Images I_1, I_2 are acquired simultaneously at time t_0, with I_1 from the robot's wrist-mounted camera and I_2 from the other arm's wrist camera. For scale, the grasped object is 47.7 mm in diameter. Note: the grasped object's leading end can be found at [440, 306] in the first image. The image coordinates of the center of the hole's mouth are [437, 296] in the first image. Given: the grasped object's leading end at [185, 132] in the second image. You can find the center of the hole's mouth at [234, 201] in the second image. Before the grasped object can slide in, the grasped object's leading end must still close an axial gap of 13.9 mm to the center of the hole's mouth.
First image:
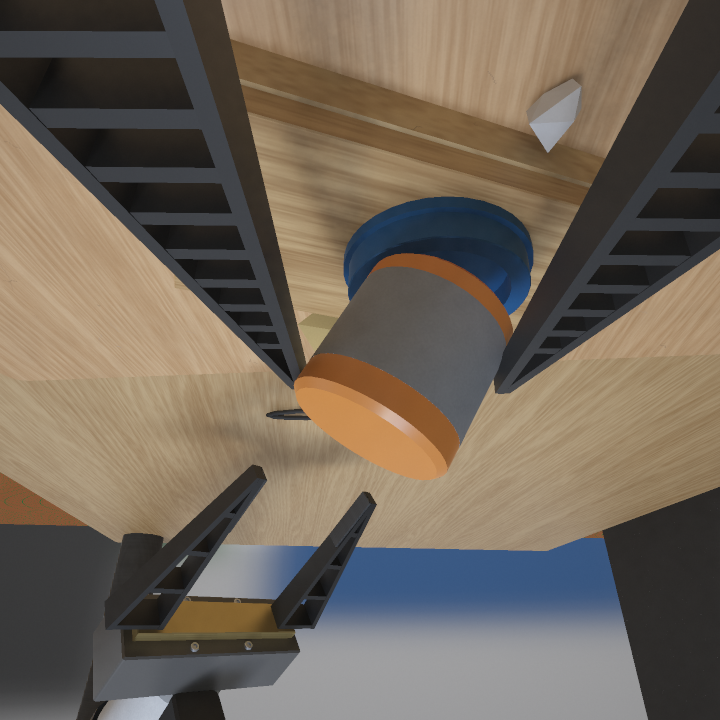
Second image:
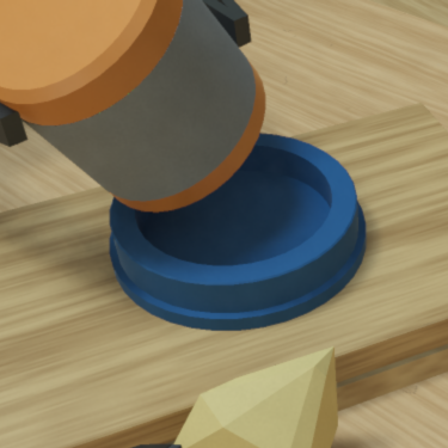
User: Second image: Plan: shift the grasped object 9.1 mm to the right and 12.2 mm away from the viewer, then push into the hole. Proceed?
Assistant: No. That move goes the wrong way. Swing the grasped object's tail end 24.8° to the right and 14.5° away from the viewer, pivoting on its leading end. Move the grasped object 9.1 mm to the right and 12.2 mm toward the viewer. Then push it straight in.
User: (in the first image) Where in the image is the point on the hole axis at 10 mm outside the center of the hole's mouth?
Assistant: [438, 320]
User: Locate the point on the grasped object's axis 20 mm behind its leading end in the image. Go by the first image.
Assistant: [410, 356]
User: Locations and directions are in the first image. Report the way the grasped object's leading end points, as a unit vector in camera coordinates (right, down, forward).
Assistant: [0.50, -0.78, 0.39]
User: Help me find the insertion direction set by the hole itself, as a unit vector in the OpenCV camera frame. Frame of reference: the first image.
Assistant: [0.02, -0.90, 0.43]
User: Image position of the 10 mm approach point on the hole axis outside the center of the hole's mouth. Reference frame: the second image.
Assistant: [229, 168]
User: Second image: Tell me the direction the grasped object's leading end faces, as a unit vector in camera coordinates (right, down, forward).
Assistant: [0.33, 0.37, 0.87]
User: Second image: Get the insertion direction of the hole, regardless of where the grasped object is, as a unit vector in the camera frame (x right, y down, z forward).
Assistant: [-0.02, 0.68, 0.73]
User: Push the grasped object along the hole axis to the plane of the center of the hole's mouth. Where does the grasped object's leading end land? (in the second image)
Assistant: [194, 178]
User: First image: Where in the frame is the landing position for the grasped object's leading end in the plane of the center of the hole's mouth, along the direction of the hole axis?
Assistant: [438, 270]
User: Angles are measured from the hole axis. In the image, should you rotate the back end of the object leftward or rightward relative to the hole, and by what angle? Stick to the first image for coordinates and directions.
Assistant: Rightward, 27.9°
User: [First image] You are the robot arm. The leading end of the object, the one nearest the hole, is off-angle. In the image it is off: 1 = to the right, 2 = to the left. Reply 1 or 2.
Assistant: 1
